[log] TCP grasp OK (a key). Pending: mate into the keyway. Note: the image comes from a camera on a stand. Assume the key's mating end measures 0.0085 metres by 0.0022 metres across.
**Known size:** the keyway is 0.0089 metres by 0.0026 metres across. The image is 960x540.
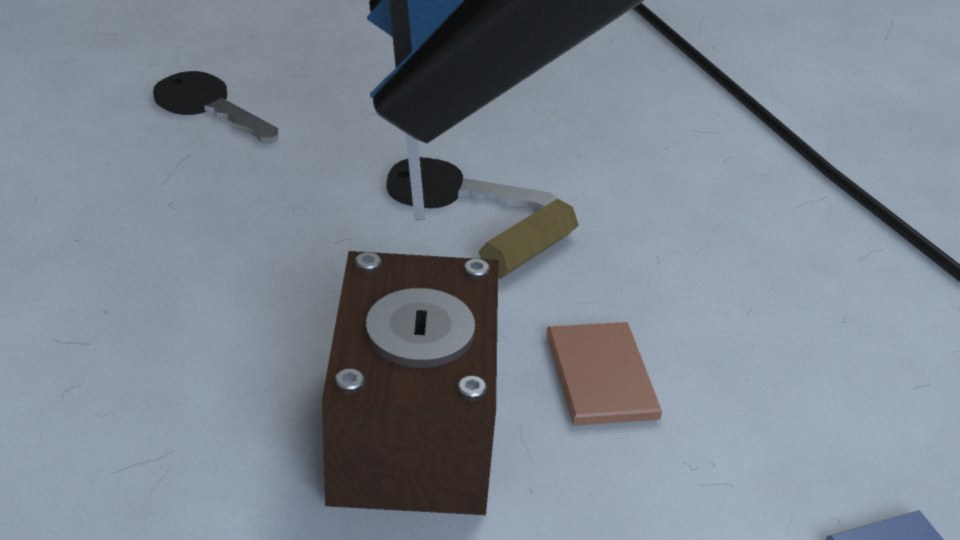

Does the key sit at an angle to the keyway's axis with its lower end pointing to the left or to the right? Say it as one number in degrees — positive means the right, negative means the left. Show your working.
Lower end at [419, 216]
50 mm back along its center line: [400, 20]
If it were straight, that would be at [427, 4]
The difference has a component of 25.7 px to the left
At about 5.3 px/mm, that's 25.7 / 5.3 = 4.8 mm
Its rear end leans asin(4.8 / 50) = 6° that way, so its lower end points to the right
Answer: 6

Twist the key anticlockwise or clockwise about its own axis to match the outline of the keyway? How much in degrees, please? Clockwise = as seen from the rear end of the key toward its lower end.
clockwise, 6°

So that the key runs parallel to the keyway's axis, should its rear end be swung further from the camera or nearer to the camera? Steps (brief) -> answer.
Lower end at [419, 216]
50 mm back along its center line: [400, 20]
If it were straight, that would be at [427, 4]
The difference has a component of 14.6 px nearer to the camera
At about 2.39 px/mm, that's 14.6 / 2.39 = 6.1 mm
Its rear end leans asin(6.1 / 50) = 7° that way, so its lower end points further from the camera
Answer: further

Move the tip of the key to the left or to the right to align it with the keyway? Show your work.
Lower end at [419, 216], keyway at [420, 322]
Gap along the axis ≈ 30.6 mm
Pushed straight in, it lands at [416, 322]
Its miss has a component of 4.7 px to the left
Scale that way ≈ 4.29 px/mm
Offset = 4.7 / 4.29 = 1.1 mm
Answer: right
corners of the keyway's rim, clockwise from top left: [416, 310], [427, 310], [425, 335], [413, 335]
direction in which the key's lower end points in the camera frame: [0.04, 0.70, 0.71]
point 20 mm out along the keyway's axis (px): [423, 255]
